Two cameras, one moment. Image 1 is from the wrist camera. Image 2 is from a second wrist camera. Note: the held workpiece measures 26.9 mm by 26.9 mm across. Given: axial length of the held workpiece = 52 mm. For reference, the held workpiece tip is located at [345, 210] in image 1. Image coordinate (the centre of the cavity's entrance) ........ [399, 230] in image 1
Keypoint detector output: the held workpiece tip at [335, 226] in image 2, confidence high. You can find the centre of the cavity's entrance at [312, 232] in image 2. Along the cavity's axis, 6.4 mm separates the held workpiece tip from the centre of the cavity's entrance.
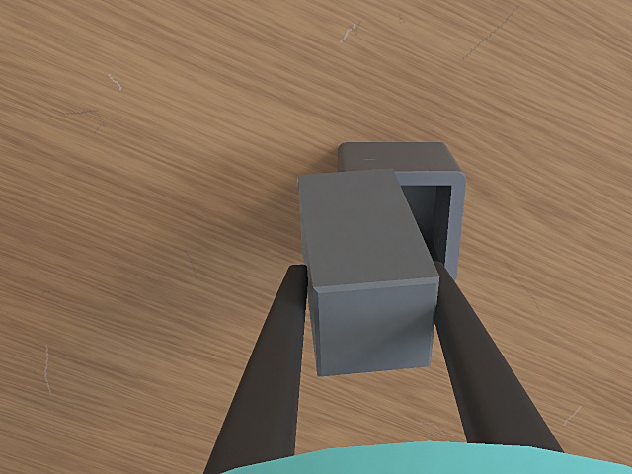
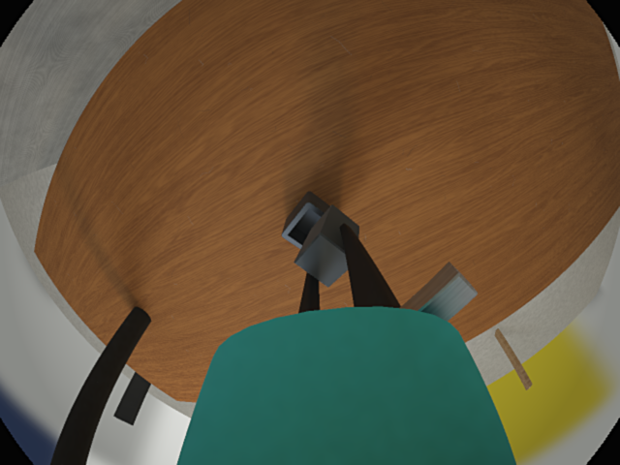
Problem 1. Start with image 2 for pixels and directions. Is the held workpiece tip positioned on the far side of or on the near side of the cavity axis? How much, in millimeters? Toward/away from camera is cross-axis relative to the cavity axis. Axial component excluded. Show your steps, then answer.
Image 2: leading end at [335, 226], cavity at [312, 232]
Image 1: leading end at [345, 210], cavity at [399, 230]
Let g be the gap along the axis, d the offset away from image 2's camera, and s the offset to the right in image 2
s ≈ 18.5 mm
In image 2 it looks -4.4 mm out along the axis: 0.44 g + 0.89 d - 0.1 s = -4.4
In image 1 it looks -9.6 mm out along the axis: 0.42 g - 0.43 d - 0.8 s = -9.6
Solving: g = 6.3 mm, d = -6.0 mm
Final answer: near side, 6.0 mm
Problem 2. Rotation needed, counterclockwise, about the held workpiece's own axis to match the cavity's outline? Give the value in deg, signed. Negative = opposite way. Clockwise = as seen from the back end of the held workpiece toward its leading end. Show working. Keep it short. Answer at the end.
Across its leading end, its midline runs from [322, 217] to [347, 236]
Matched to the cavity, that would run from [322, 216] to [347, 236]
So it's rolled about 2° counterclockwise
Final answer: -2
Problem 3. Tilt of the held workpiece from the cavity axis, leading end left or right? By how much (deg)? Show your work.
Leading end at [335, 226]
50 mm back along its center line: [324, 260]
If it were straight, that would be at [342, 262]
The difference has a component of 17.1 px left
At about 1.71 px/mm, that's 17.1 / 1.71 = 10.0 mm
Its back end leans asin(10.0 / 50) = 12° that way, so its leading end points right
Final answer: right, 12°
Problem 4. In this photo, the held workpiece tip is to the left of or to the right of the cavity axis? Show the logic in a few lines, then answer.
Leading end at [335, 226], cavity at [312, 232]
Gap along the axis ≈ 6.4 mm
Pushed straight in, it lands at [334, 223]
Its miss has a component of 22.8 px right
Scale that way ≈ 1.23 px/mm
Offset = 22.8 / 1.23 = 18.5 mm
Final answer: right
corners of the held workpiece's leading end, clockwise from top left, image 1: [300, 176], [388, 169], [385, 242], [304, 248]
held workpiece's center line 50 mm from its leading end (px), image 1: [374, 326]
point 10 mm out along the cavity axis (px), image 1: [403, 244]
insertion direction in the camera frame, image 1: [0.03, -0.41, 0.91]
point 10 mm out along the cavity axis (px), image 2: [312, 238]
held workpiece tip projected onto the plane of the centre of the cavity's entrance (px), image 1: [344, 202]
